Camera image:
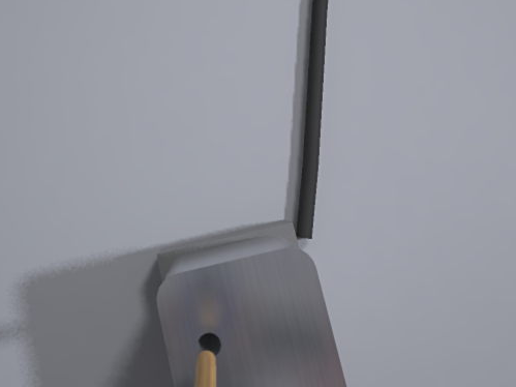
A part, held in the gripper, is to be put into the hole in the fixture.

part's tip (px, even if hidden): x=206, y=359
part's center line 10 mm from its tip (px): x=205, y=376
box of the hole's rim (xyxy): [197, 332, 221, 357]
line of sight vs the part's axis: 19°
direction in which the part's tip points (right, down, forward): [0.02, 0.12, 0.99]
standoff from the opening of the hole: 10.9 mm
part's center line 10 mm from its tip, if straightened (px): x=205, y=376
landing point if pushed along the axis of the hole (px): x=206, y=344
